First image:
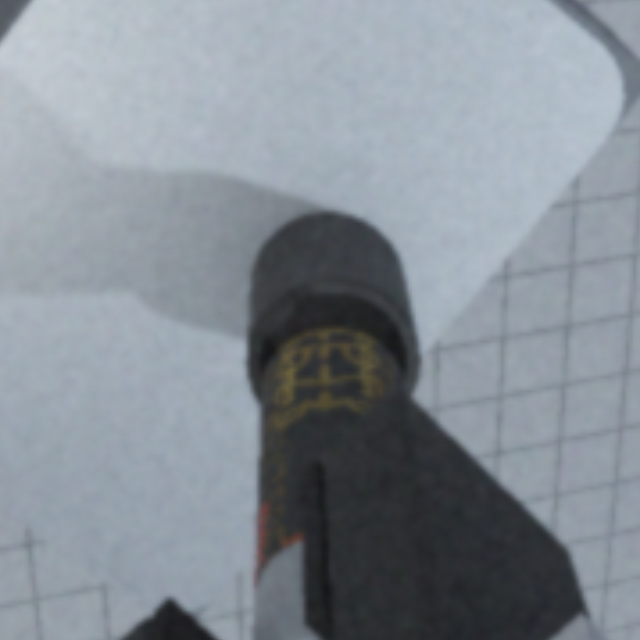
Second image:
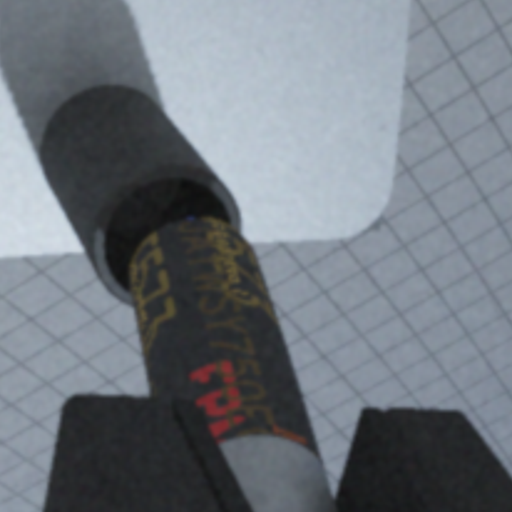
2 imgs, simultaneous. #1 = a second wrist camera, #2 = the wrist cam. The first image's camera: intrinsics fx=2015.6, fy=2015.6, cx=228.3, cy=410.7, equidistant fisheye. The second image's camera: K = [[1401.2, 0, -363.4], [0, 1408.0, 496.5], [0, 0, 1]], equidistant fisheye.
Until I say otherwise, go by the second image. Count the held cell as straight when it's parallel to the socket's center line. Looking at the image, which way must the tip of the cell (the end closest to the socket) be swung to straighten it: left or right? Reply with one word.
left

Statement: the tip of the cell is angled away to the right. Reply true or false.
true

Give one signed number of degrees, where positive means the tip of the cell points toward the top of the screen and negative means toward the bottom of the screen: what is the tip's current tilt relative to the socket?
7

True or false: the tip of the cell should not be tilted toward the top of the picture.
True

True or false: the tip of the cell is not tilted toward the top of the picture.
False
